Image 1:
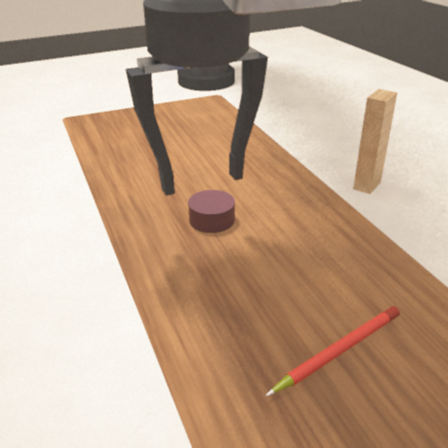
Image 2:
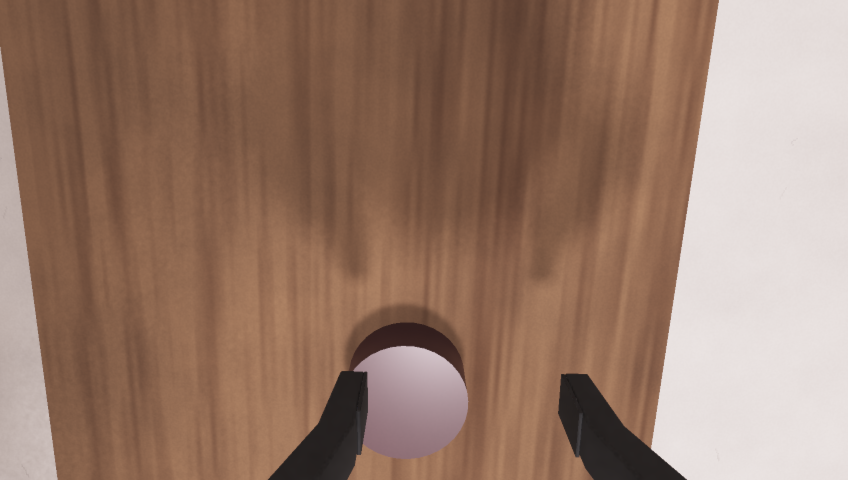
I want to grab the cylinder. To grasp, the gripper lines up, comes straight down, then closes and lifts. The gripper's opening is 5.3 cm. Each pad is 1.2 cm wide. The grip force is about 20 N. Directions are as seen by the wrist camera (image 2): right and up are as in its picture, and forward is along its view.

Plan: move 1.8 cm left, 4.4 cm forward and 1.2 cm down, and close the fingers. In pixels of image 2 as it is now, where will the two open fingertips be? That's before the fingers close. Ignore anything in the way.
[328, 396] and [481, 398]

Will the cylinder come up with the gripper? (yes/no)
yes
